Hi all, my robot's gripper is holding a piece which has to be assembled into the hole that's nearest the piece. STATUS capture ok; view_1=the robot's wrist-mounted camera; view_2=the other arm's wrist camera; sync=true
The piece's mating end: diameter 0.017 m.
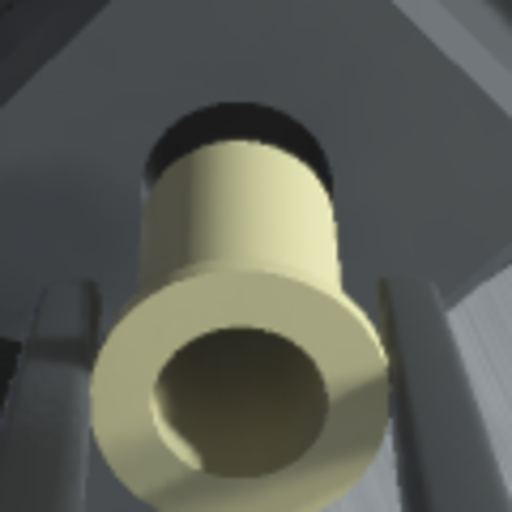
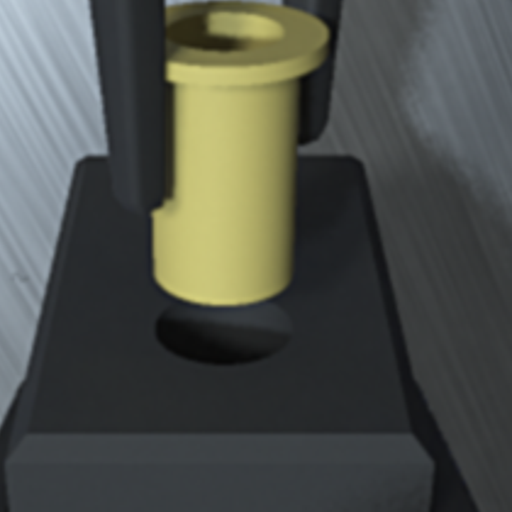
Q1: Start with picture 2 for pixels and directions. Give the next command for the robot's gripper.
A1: It's lined up and straight, so push it straight in.
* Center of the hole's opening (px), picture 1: (237, 189)
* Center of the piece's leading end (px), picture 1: (237, 229)
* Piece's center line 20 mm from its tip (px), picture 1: (239, 339)
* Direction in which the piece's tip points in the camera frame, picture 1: [-0.01, -0.44, 0.90]
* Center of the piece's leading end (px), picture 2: (224, 269)
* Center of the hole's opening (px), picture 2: (223, 327)
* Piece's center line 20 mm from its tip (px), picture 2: (224, 116)
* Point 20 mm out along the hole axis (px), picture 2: (224, 182)
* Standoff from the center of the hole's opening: 8.3 mm
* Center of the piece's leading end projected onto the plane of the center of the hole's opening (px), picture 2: (223, 327)
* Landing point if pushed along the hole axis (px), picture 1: (237, 189)
